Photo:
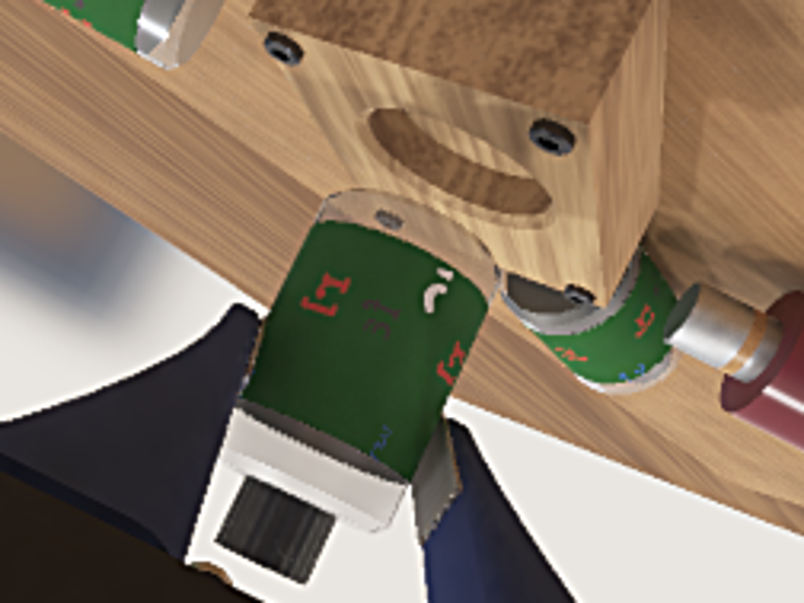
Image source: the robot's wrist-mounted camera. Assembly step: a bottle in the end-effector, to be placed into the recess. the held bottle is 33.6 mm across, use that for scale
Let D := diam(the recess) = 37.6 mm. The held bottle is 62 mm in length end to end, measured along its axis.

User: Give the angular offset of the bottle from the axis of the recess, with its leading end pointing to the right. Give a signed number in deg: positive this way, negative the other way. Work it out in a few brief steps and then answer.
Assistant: Leading end at (415, 234)
50 mm back along its center line: (291, 497)
If it were straight, that would be at (280, 492)
The difference has a component of 11.5 px to the right
At about 5.99 px/mm, that's 11.5 / 5.99 = 1.9 mm
Its rear end leans asin(1.9 / 50) = 2° that way, so its leading end points to the left
=> -2

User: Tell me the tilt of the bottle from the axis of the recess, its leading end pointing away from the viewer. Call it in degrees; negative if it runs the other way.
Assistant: 5

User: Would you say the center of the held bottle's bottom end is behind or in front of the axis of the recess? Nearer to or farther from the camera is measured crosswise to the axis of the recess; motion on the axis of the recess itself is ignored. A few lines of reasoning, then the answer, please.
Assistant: Leading end at (415, 234), recess at (453, 172)
Gap along the axis ≈ 16.6 mm
Pushed straight in, it lands at (458, 152)
Its miss has a component of 21.0 px toward the viewer
Scale that way ≈ 1.9 px/mm
Offset = 21.0 / 1.9 = 11.1 mm
=> In front
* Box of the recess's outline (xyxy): [364, 115, 546, 224]
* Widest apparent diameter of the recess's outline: 201 px
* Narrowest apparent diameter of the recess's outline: 67 px
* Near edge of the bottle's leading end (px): (429, 206)
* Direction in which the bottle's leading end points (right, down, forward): [0.43, -0.89, 0.16]
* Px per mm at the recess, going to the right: 5.4
